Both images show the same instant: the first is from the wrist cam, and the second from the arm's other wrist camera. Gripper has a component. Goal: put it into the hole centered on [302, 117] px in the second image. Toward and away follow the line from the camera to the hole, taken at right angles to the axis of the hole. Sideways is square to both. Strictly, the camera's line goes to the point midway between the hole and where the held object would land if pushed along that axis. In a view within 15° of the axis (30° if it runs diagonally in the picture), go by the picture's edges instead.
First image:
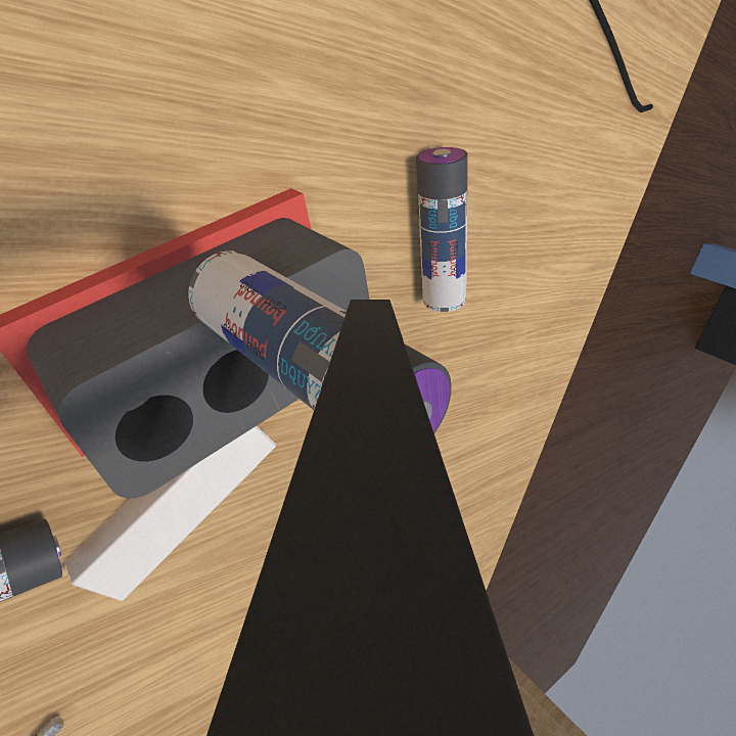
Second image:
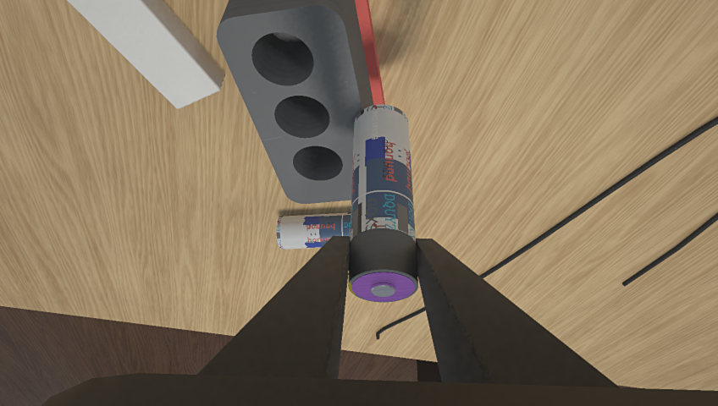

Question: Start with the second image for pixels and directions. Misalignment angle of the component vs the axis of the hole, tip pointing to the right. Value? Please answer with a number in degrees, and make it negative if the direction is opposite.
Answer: -1
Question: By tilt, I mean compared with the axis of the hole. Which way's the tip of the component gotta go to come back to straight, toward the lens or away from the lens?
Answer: Away
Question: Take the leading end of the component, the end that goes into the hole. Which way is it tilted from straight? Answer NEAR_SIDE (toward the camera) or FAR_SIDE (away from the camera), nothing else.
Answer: NEAR_SIDE
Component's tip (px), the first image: (226, 289)
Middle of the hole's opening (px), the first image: (237, 381)
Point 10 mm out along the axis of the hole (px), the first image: (253, 397)
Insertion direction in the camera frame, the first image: [-0.63, -0.44, 0.64]
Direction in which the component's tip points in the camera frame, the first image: [-0.66, -0.42, 0.63]
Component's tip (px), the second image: (381, 124)
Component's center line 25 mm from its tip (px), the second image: (381, 173)
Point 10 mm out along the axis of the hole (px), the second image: (299, 135)
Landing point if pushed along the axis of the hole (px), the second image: (381, 121)
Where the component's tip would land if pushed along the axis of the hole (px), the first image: (222, 287)
